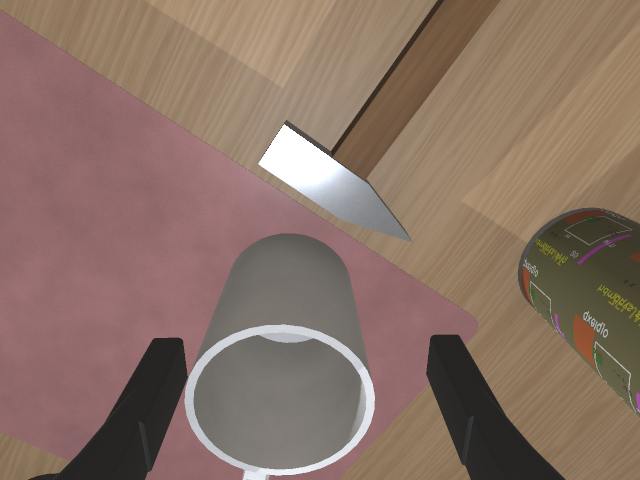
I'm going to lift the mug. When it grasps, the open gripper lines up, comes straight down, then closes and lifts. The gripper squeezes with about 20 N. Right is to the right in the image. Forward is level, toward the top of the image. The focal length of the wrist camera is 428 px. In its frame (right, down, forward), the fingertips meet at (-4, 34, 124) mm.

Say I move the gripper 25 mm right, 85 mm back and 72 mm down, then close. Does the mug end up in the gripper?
No.
